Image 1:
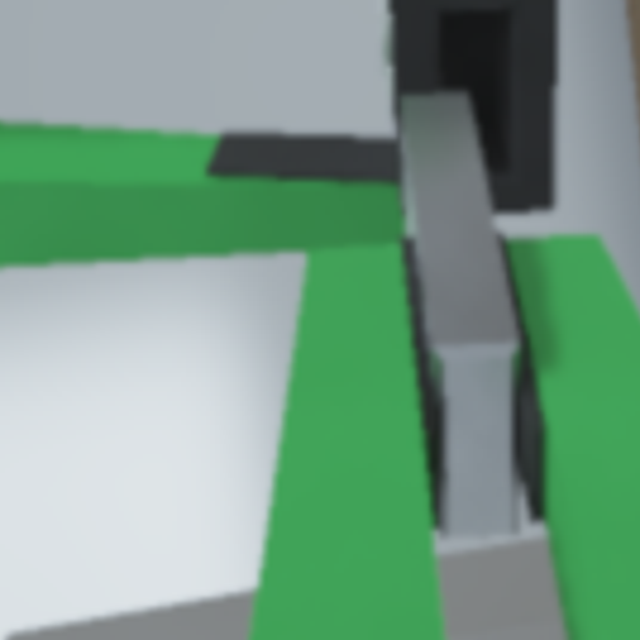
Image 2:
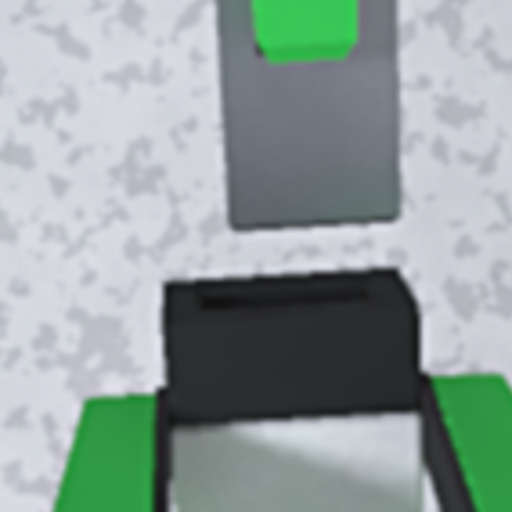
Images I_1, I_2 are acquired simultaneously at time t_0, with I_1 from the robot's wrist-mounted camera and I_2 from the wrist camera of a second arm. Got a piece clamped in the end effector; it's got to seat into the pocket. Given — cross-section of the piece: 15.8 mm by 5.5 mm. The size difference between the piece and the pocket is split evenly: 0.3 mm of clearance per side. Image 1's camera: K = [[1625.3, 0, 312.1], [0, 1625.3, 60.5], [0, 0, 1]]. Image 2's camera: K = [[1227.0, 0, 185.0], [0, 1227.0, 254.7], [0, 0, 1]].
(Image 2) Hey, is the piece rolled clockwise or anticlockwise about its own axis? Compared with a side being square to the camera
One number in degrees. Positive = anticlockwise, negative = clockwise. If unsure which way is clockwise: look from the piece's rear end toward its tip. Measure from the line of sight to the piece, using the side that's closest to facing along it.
5

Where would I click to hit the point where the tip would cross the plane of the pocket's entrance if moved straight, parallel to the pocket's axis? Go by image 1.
[428, 126]

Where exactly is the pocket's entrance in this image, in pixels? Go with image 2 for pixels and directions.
[285, 293]

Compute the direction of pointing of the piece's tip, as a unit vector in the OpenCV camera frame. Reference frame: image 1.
[-0.01, -0.45, 0.89]

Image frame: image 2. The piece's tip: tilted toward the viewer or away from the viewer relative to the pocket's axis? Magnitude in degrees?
0°

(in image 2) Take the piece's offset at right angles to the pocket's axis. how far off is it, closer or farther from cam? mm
closer, 4.1 mm

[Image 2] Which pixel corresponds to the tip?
[312, 222]

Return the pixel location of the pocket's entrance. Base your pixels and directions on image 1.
[476, 98]

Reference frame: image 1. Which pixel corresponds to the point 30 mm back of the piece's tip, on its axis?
[471, 401]

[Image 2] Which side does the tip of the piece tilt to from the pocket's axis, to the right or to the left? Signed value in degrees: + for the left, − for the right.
0

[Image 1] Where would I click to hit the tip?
[435, 173]

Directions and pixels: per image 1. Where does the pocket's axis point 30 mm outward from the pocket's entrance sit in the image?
[520, 296]

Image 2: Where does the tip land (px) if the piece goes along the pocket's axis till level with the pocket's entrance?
[315, 306]

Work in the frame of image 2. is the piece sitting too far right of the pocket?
yes

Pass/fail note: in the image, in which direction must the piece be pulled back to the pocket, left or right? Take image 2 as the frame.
Left

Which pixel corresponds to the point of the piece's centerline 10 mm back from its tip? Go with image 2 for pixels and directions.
[308, 115]

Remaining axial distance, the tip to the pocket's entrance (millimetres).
8.2 mm
